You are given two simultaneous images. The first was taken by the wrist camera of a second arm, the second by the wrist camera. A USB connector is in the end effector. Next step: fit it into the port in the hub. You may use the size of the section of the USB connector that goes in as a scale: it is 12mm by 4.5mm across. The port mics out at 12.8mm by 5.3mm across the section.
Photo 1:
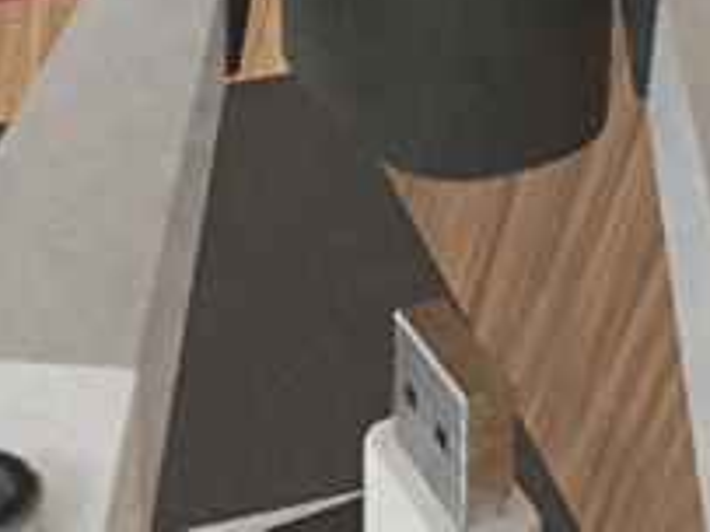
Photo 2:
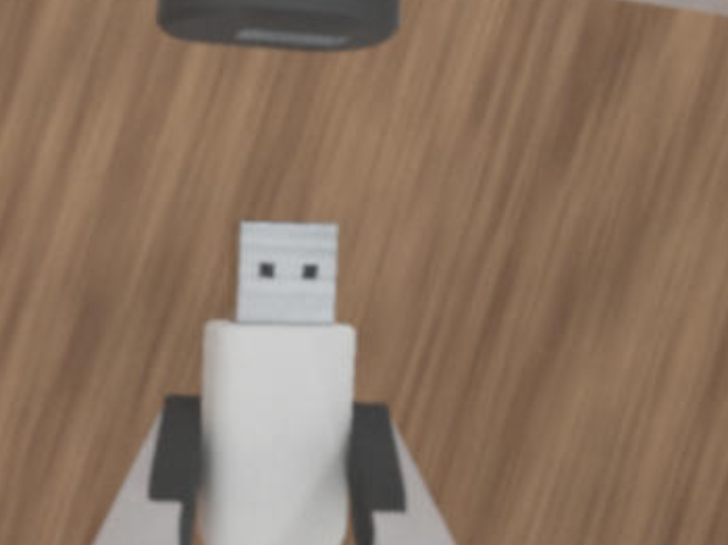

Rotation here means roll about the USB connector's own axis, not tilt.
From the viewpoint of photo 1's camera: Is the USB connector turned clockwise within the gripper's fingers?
No

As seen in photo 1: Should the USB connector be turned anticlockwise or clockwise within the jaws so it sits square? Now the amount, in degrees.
Clockwise, 17°

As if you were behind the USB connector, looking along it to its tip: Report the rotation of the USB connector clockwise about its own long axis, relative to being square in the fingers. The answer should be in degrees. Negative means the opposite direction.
+17
